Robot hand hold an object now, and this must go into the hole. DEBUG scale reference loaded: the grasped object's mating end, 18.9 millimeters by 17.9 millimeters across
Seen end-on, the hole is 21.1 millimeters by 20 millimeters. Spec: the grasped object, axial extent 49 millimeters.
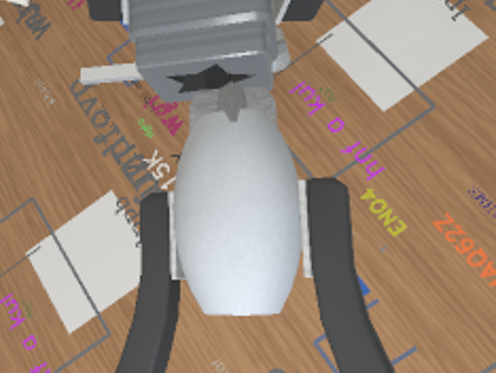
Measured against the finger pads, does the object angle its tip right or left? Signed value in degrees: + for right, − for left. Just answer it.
0.0

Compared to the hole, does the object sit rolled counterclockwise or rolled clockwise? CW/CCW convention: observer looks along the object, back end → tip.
counterclockwise

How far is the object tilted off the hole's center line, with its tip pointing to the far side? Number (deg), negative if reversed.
0.0
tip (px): x=230, y=92
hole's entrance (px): x=209, y=81
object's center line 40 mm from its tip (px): x=239, y=271
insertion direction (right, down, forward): [-0.02, -0.99, 0.14]
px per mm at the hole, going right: 4.3
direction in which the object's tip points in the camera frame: [-0.02, -0.99, 0.14]
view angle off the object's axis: 72.2 deg
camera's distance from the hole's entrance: 13.5 cm
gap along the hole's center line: 4.3 mm
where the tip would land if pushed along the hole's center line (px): x=230, y=74
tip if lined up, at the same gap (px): x=209, y=98
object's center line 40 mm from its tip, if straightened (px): x=239, y=271
